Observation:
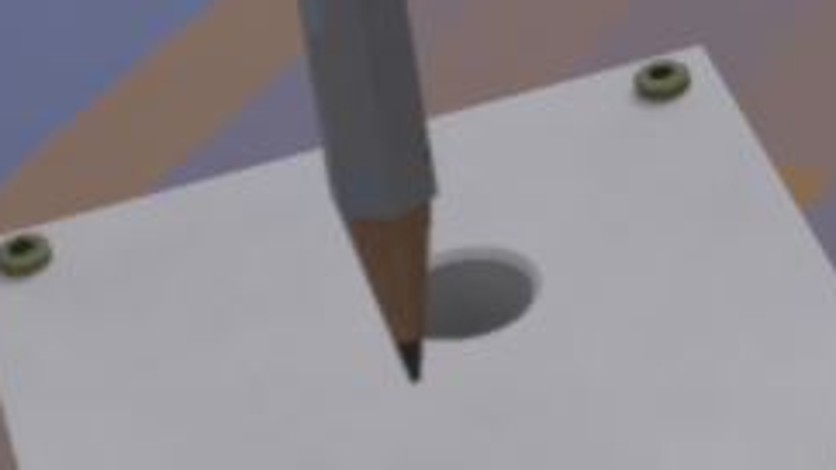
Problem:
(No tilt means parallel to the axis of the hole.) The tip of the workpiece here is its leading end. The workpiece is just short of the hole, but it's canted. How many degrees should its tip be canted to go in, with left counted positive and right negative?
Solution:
-2°
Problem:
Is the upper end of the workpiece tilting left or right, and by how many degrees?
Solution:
Right, 2 degrees
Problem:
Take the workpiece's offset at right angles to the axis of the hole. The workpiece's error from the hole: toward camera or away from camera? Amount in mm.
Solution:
Toward camera, 38.4 mm.
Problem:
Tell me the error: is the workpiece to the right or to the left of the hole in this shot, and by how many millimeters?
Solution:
To the left, 5.5 millimeters
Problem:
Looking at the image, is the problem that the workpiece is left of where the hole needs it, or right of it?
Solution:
It's left of it.
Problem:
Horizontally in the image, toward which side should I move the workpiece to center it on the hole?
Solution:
The right.
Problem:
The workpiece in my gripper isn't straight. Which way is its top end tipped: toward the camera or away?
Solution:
Away from the camera.
